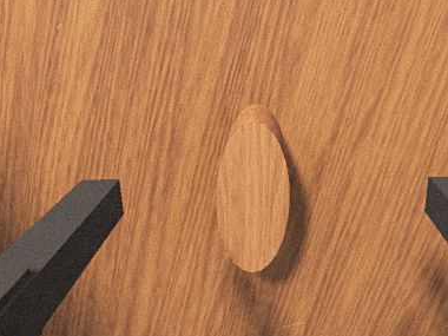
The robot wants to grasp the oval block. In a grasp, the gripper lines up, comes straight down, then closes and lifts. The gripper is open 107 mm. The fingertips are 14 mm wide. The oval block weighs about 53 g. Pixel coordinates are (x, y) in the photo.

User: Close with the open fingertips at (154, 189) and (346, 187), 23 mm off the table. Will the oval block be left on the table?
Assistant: No.
